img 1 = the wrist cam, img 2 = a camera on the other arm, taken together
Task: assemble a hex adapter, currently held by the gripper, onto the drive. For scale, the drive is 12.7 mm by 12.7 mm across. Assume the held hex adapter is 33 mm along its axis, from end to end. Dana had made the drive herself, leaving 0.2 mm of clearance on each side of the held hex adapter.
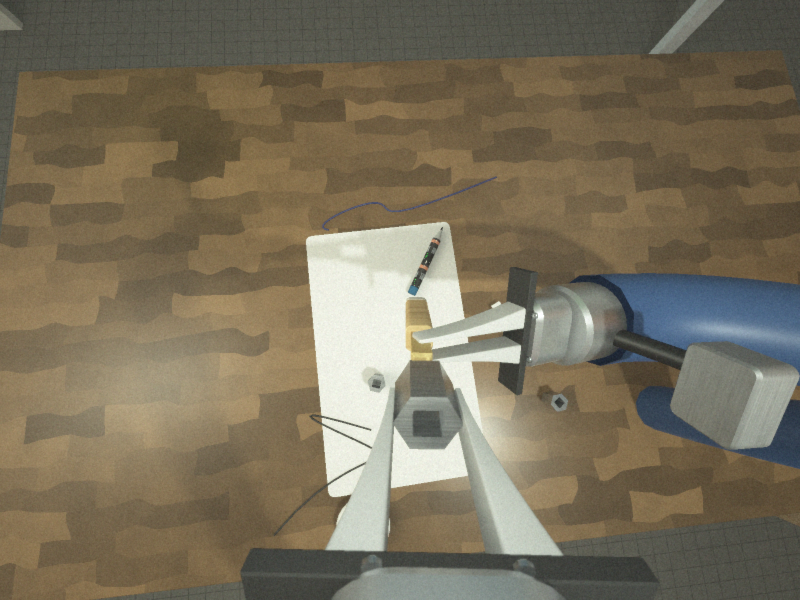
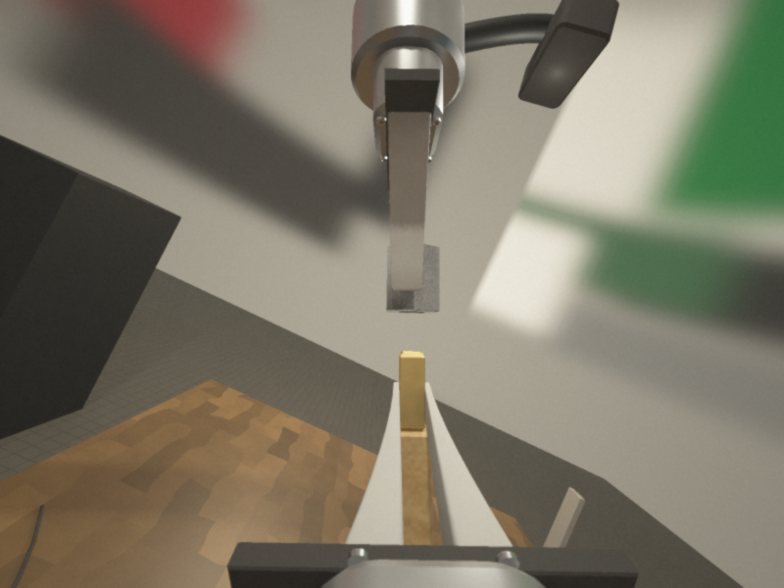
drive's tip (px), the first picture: (421, 364)
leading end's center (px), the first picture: (423, 382)
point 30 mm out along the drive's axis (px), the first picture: (424, 392)
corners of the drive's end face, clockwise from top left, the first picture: (413, 355), (431, 356), (430, 372), (412, 371)
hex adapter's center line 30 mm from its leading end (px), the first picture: (427, 419)
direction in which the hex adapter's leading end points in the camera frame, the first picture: [0.02, -0.28, 0.96]
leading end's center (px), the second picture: (411, 312)
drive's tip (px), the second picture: (411, 352)
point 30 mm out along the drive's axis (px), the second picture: (412, 293)
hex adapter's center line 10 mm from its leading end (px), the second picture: (412, 292)
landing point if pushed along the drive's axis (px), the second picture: (411, 352)
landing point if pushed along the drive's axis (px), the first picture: (421, 364)
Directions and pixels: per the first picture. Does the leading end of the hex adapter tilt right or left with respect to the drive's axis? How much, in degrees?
0°
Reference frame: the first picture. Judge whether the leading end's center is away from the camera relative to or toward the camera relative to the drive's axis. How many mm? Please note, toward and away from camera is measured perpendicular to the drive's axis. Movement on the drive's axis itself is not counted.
0 mm
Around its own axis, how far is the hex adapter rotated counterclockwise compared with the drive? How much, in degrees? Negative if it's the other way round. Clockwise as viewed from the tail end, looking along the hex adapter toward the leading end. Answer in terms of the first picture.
0
